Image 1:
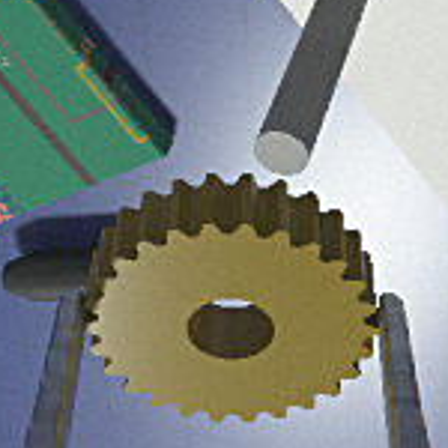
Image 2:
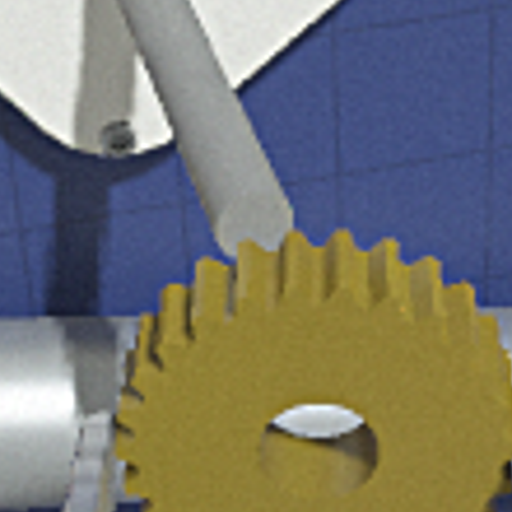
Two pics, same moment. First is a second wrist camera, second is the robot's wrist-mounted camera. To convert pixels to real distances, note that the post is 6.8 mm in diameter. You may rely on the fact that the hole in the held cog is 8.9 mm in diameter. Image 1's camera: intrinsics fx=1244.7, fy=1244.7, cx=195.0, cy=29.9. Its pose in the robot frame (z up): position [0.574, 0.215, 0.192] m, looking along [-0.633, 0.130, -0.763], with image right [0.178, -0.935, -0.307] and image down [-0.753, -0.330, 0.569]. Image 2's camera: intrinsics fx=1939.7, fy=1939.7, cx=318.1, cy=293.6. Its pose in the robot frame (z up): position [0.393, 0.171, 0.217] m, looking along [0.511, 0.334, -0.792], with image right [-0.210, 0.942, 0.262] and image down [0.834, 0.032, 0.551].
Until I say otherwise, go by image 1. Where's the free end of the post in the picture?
(281, 154)
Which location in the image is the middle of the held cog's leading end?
(232, 277)
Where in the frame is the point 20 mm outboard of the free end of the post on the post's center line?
(232, 275)
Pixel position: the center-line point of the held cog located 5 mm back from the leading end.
(230, 314)
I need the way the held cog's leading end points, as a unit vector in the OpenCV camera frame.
[0.05, -0.58, 0.81]
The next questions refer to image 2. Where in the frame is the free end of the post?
(255, 227)
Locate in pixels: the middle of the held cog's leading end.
(318, 391)
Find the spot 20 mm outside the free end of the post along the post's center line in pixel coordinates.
(317, 366)
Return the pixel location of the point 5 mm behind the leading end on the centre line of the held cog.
(318, 434)
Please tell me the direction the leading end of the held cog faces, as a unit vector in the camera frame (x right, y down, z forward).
[0.00, -0.58, 0.81]
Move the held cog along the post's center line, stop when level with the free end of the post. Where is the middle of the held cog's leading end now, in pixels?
(251, 240)
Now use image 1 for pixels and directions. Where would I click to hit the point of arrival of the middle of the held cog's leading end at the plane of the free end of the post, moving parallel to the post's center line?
(283, 146)
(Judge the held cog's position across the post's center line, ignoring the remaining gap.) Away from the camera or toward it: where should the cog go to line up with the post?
Away from it
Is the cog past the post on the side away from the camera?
No
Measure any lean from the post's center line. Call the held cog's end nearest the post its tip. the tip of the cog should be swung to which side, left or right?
right
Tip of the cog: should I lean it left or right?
Right.
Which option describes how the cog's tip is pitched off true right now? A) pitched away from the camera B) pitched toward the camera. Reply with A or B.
A
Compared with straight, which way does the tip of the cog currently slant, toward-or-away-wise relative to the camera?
Away from the camera
